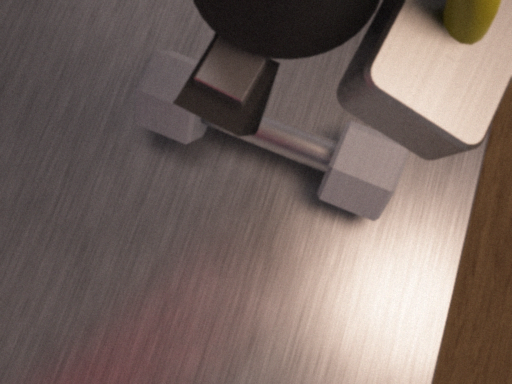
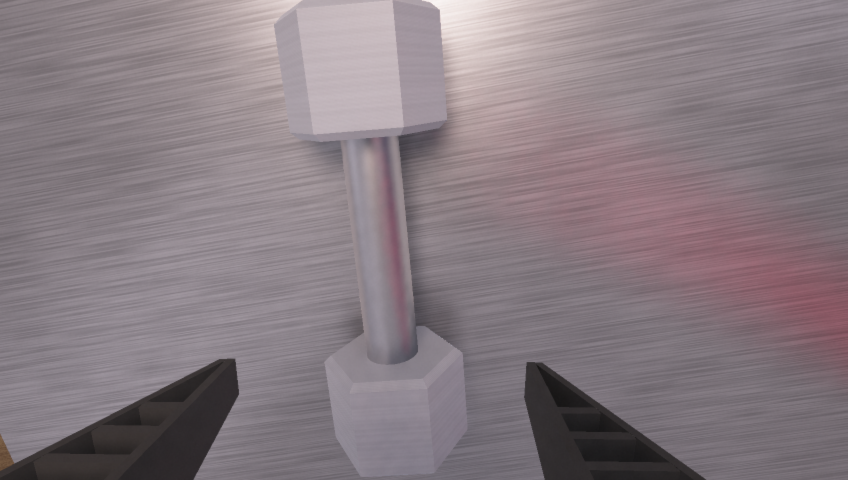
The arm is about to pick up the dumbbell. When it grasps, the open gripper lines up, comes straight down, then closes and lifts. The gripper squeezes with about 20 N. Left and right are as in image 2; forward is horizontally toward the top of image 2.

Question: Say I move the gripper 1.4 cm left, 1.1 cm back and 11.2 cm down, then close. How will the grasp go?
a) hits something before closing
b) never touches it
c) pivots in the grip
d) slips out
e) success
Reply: d
